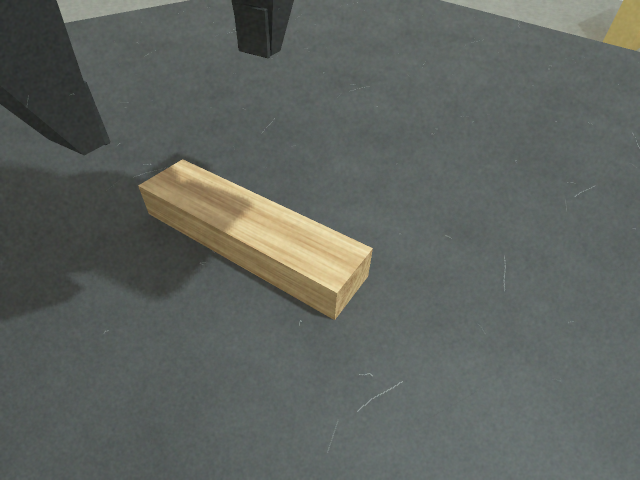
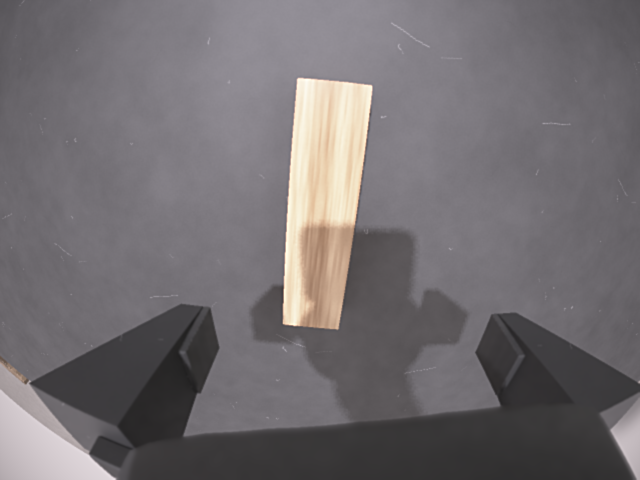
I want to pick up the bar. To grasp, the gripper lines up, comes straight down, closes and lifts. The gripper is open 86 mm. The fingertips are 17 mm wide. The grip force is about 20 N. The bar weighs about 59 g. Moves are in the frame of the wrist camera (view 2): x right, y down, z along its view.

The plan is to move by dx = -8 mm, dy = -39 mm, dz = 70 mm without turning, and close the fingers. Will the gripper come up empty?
No

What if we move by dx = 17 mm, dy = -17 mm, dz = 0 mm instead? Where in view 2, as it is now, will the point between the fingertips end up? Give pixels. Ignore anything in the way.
(413, 281)

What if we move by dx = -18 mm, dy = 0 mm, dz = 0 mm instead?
(296, 337)

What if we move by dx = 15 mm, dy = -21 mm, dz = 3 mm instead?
(403, 265)

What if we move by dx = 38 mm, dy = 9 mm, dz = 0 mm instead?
(465, 354)
